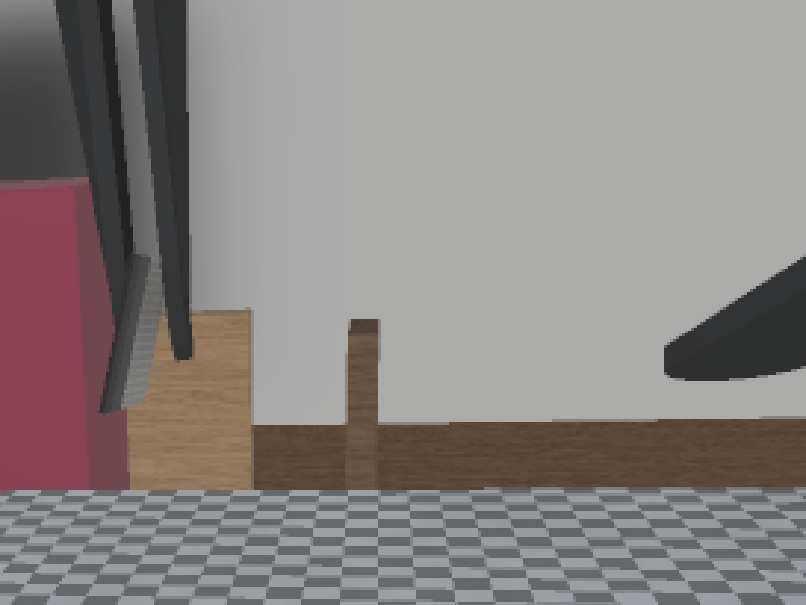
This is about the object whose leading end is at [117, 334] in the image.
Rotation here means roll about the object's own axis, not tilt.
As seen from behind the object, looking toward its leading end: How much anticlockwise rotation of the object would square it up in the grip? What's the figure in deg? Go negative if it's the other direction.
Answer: -20
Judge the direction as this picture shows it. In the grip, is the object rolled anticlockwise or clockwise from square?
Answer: clockwise
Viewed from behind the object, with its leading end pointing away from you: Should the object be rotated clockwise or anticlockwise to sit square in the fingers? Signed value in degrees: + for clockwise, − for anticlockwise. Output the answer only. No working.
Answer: 20
